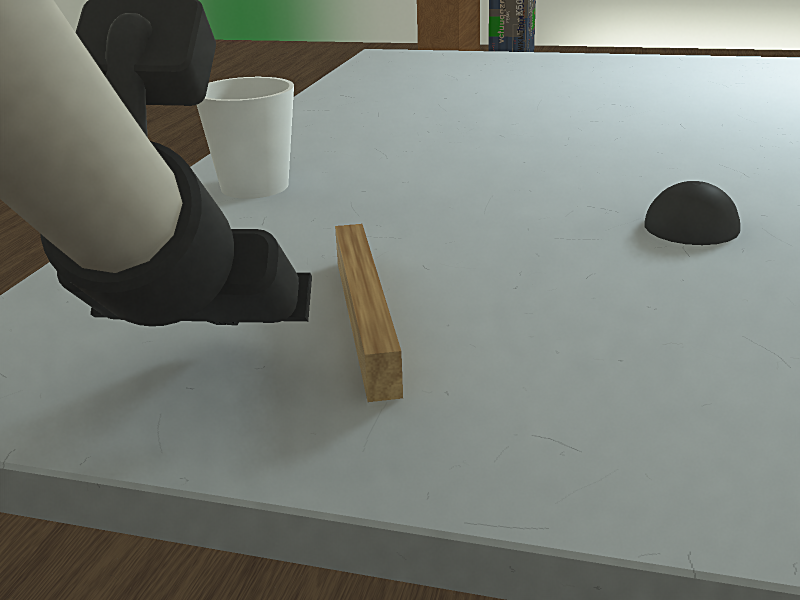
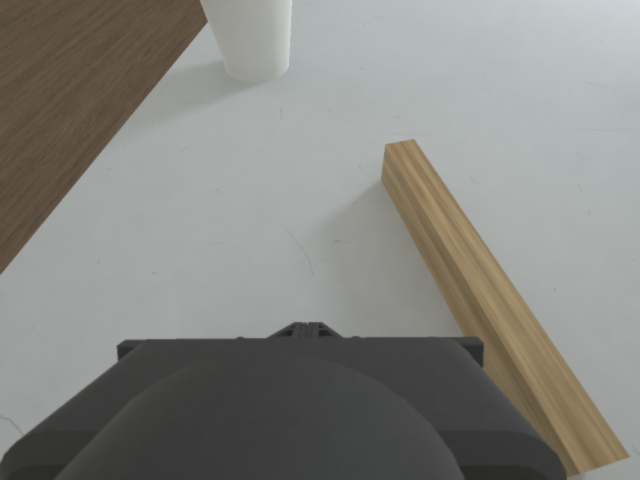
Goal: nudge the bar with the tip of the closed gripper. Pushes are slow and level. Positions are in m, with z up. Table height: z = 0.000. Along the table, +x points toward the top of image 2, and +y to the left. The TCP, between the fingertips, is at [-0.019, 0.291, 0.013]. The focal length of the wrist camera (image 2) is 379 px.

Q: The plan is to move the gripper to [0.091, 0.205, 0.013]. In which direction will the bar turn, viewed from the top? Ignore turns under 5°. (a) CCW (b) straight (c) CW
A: c
